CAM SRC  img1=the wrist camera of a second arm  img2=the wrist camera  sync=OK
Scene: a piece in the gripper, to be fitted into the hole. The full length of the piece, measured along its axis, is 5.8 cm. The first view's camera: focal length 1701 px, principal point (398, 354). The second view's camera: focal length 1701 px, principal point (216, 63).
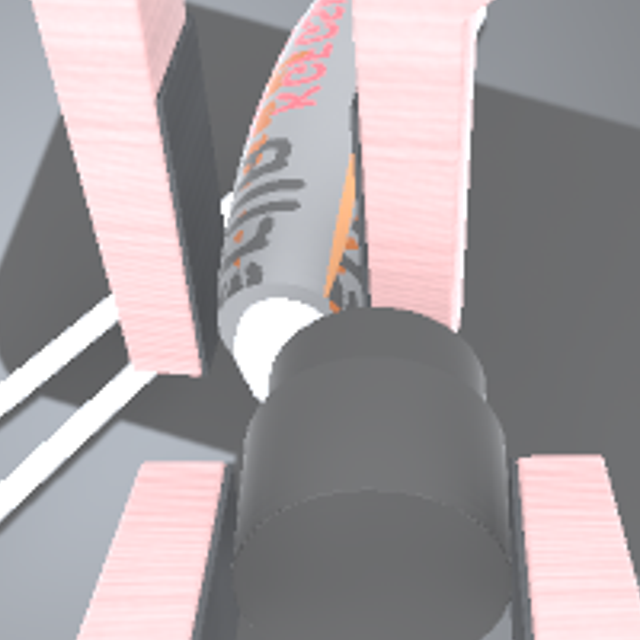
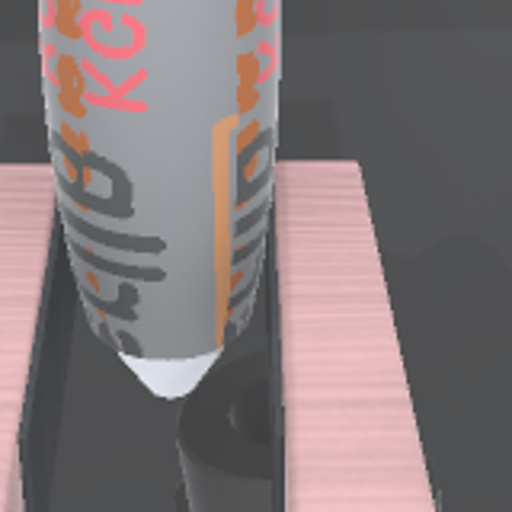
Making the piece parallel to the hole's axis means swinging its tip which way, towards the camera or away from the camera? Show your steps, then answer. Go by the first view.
Tip at (272, 390)
50 mm back along its center line: (353, 70)
If it were straight, that would be at (298, 96)
The difference has a component of 32.4 px towards the camera
At about 7.37 px/mm, that's 32.4 / 7.37 = 4.4 mm
Its back end leans asin(4.4 / 50) = 5° that way, so its tip points away from the camera
=> towards
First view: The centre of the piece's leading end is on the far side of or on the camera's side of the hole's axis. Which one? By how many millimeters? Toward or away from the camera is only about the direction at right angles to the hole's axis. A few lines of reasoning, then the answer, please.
The first view: tip at (272, 390), hole at (376, 386)
The second view: tip at (171, 382), hole at (291, 408)
Let g be the gap along the axis, d the offset away from the first view's camera, and s the offset to the right in the first view
s ≈ -9.7 mm
In the first view it looks -0.6 mm out along the axis: 0.68 g - 0.73 d - 0.03 s = -0.6
In the second view it looks 3.6 mm out along the axis: 0.82 g + 0.57 d + 0.02 s = 3.6
Solving: g = 2.3 mm, d = 3.4 mm
=> 3.4 mm to the far side
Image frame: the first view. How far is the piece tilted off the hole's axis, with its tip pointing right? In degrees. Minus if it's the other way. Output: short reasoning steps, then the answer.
Tip at (272, 390)
50 mm back along its center line: (353, 70)
If it were straight, that would be at (298, 96)
The difference has a component of 52.9 px right
At about 8.69 px/mm, that's 52.9 / 8.69 = 6.1 mm
Its back end leans asin(6.1 / 50) = 7° that way, so its tip points left
=> -7
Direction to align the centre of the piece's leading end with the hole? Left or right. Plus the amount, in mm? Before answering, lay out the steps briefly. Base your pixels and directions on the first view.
Tip at (272, 390), hole at (376, 386)
Gap along the axis ≈ 2.3 mm
Pushed straight in, it lands at (270, 407)
Its miss has a component of 104.5 px left
Scale that way ≈ 10.79 px/mm
Offset = 104.5 / 10.79 = 9.7 mm
=> 9.7 mm right
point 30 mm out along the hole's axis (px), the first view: (381, 192)
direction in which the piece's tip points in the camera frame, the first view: [-0.13, 0.72, -0.68]
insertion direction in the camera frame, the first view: [-0.01, 0.67, -0.74]
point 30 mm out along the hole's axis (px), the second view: (242, 86)
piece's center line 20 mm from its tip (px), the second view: (164, 183)
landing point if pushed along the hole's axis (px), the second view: (175, 404)
